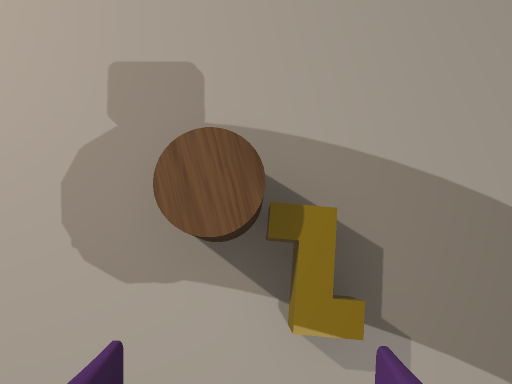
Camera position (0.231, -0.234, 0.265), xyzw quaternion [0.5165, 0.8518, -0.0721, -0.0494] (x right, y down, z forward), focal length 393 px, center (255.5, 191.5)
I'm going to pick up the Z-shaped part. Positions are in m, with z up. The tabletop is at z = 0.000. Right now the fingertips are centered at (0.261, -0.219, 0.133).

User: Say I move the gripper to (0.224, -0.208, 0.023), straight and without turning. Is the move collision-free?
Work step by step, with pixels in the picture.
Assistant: Path of the gripper's tip: (249, 368) to (295, 271)
Height above the table: 0.133 m to 0.023 m
Nothing is in the way.
Answer: Yes.
